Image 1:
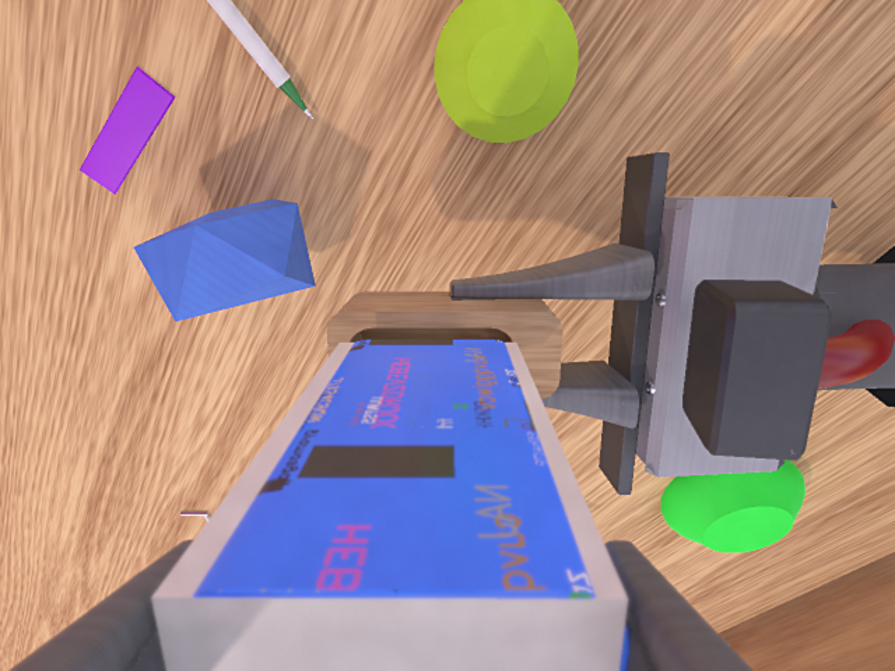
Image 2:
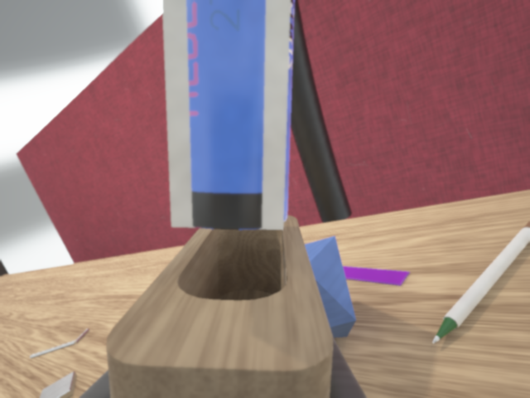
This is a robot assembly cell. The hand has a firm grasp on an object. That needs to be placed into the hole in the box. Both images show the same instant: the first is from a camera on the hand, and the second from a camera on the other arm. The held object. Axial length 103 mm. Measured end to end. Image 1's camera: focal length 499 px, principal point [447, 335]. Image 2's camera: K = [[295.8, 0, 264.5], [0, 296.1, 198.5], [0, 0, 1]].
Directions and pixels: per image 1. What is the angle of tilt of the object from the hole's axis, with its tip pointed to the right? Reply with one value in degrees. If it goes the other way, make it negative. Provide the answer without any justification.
0.0
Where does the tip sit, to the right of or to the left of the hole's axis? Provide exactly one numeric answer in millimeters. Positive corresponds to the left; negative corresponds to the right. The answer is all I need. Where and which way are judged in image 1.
0.0
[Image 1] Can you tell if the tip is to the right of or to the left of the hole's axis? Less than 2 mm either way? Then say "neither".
neither
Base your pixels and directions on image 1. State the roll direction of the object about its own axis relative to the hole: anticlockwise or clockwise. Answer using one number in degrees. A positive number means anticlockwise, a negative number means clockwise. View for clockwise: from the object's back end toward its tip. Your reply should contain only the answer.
0.0
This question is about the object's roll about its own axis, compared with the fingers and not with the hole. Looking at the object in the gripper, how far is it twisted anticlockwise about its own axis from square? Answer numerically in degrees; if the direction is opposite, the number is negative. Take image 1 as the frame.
0.0
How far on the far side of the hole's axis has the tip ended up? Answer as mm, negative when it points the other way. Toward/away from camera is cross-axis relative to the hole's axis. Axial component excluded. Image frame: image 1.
0.0
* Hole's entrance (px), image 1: [431, 358]
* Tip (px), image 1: [429, 371]
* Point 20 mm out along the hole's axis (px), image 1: [428, 379]
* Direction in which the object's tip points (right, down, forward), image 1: [0.01, -0.28, 0.96]
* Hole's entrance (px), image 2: [243, 244]
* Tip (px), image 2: [243, 198]
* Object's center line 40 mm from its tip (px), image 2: [244, 31]
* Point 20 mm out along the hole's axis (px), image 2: [243, 169]
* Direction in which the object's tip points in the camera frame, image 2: [-0.02, 0.98, 0.18]
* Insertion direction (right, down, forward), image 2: [-0.02, 0.98, 0.18]
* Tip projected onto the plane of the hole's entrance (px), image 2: [243, 244]
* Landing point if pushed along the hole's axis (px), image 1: [431, 358]
